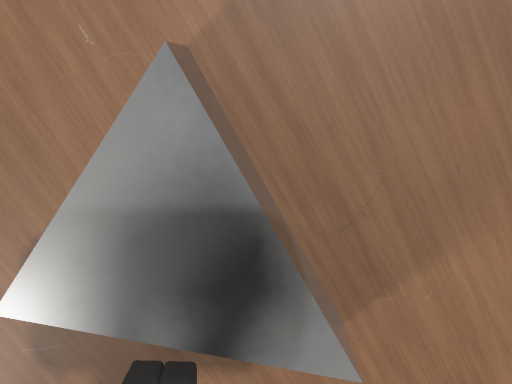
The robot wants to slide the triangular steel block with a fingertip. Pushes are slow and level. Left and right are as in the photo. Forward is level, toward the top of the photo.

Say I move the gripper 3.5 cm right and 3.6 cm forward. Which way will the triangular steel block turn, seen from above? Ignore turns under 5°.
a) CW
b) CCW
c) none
b
